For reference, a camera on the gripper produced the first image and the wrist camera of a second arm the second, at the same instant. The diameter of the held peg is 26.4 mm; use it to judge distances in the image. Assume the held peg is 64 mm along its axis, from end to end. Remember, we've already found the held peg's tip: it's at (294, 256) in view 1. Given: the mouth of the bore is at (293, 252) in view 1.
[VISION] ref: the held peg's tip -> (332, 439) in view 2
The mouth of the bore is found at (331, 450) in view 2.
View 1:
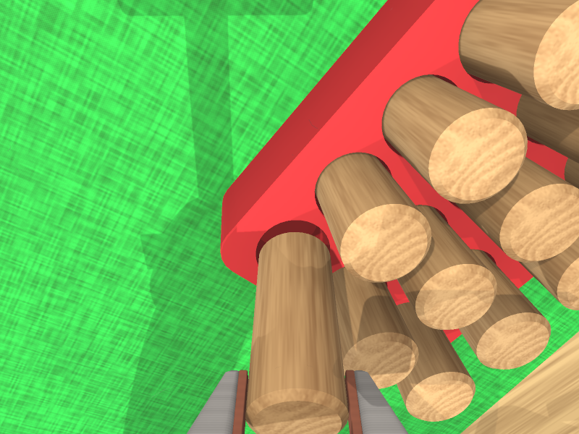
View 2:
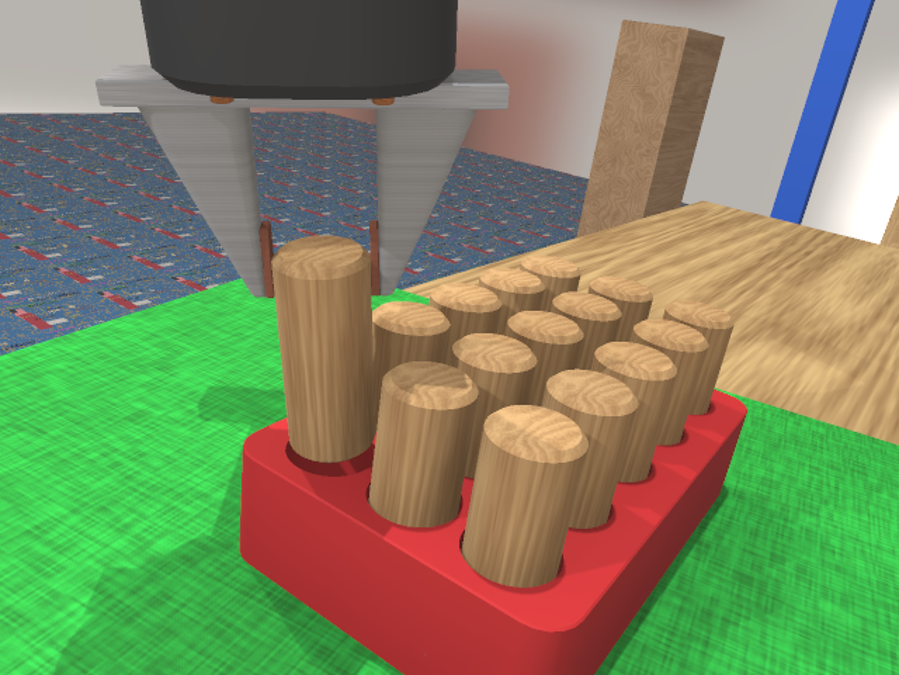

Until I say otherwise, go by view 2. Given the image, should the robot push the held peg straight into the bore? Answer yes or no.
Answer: No. Swing the held peg's tail end 7° right and 7° away from the camera, pivoting on its tip. Then slide it straight in.
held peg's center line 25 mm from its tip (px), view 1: (295, 307)
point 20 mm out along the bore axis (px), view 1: (300, 285)
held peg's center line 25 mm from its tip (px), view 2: (328, 372)
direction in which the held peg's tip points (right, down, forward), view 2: [-0.03, 0.86, 0.51]
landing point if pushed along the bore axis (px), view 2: (332, 449)
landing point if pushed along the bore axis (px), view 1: (293, 251)
